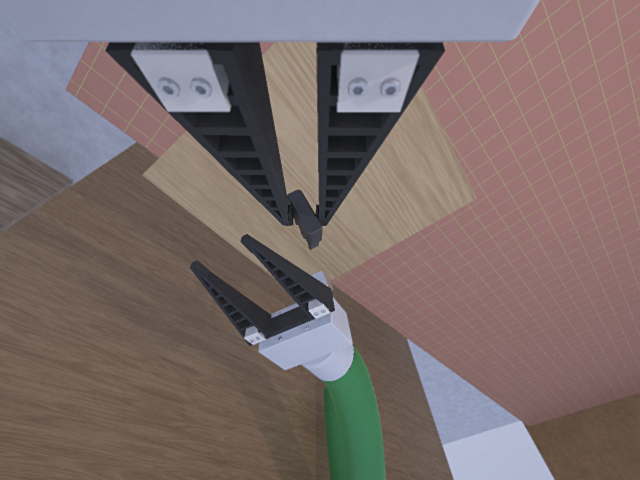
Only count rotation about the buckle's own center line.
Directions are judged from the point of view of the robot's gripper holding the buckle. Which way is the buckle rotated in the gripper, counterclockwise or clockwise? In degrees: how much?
counterclockwise, 29°
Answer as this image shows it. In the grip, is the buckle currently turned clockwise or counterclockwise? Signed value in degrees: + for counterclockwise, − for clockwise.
29
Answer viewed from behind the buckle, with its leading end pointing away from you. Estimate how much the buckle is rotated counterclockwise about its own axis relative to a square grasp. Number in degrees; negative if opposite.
29
